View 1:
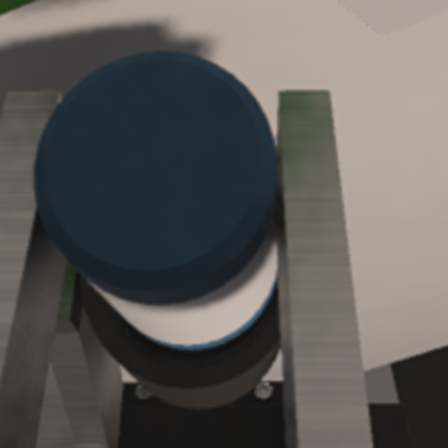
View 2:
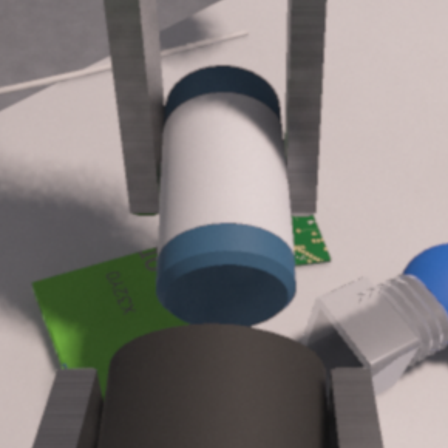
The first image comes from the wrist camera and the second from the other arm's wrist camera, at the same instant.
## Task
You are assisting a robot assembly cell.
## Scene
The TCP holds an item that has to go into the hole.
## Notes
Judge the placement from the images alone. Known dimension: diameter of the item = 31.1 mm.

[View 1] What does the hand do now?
Swing the item's back end 3° right, pivoting on its leading end. Move the item 1.5 mm left and 2.2 mm up in the image. Then guide it straight in.
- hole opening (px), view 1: (191, 266)
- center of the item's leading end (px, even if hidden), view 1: (194, 259)
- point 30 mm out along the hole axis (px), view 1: (183, 232)
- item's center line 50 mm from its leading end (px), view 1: (163, 183)
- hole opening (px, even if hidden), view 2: (218, 377)
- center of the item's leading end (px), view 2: (227, 299)
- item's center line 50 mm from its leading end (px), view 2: (223, 136)
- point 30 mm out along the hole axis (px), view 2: (222, 259)
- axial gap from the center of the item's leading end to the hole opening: 17.7 mm
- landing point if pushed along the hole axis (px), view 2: (224, 372)
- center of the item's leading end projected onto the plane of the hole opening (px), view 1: (198, 278)
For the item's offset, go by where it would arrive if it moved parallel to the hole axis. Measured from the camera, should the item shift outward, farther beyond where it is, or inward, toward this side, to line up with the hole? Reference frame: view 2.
Outward
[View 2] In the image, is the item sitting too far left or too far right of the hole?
Right
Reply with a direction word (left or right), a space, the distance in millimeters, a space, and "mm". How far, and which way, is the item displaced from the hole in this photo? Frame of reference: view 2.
right 1.3 mm
